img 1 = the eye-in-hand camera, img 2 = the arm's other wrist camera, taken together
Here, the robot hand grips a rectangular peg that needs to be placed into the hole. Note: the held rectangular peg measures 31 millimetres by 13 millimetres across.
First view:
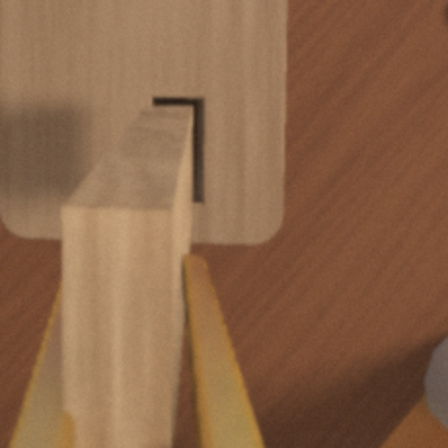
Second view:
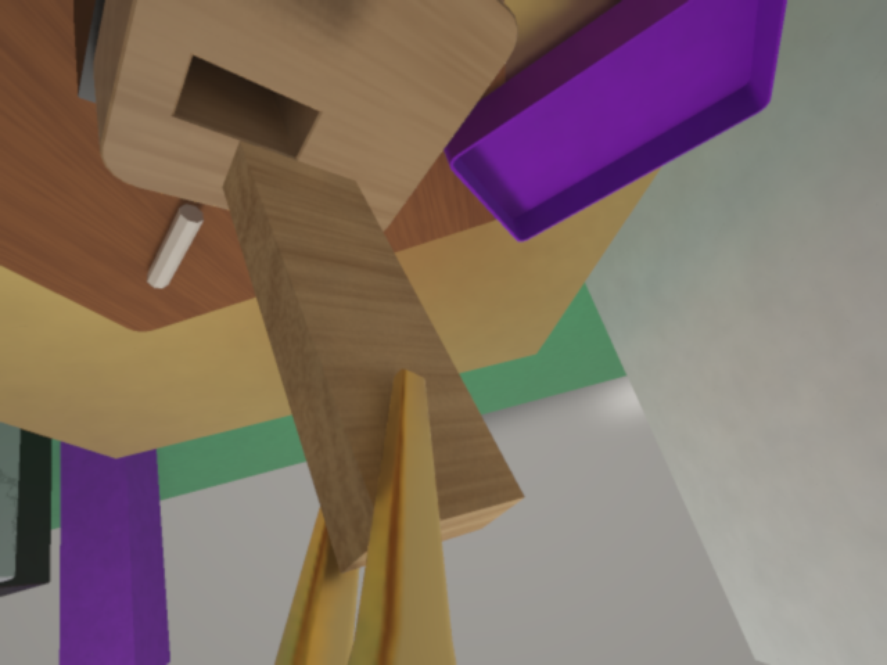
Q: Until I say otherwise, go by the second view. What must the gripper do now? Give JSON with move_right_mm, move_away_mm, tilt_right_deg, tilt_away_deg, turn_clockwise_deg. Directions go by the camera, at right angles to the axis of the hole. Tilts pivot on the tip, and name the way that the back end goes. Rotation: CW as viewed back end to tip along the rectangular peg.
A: {"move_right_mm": -4.4, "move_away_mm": 0.0, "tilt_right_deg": -2, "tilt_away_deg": 3, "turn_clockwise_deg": 0}
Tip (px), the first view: [168, 161]
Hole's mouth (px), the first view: [176, 150]
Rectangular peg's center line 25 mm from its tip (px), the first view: [161, 185]
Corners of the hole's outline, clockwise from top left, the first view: [151, 97], [203, 98], [202, 203], [150, 202]
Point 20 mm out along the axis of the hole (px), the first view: [177, 164]
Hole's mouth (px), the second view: [251, 113]
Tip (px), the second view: [293, 183]
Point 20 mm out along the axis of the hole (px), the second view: [266, 157]
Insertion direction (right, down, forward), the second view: [-0.38, -0.81, 0.45]
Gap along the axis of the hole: 32.2 mm
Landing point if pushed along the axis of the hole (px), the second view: [266, 110]
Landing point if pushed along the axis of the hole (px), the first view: [168, 140]
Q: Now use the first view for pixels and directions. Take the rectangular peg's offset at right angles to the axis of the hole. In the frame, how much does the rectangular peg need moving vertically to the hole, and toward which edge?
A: 3.4 mm, toward the bottom edge
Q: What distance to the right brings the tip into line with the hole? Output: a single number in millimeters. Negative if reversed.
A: +2.7
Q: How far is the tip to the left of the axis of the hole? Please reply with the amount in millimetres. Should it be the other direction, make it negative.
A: +2.7
